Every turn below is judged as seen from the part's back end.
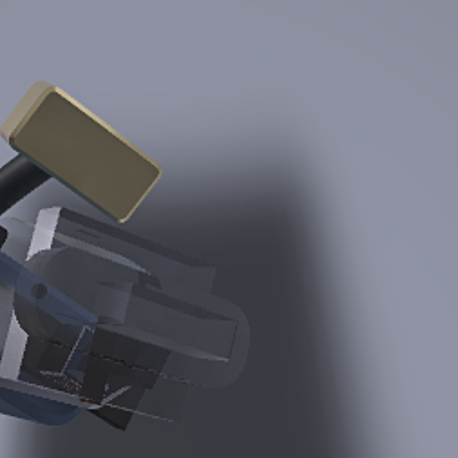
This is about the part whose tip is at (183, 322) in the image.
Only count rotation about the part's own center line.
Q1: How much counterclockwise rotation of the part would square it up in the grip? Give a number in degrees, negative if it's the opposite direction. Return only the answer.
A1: 15
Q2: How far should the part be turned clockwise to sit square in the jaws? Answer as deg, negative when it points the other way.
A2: -15
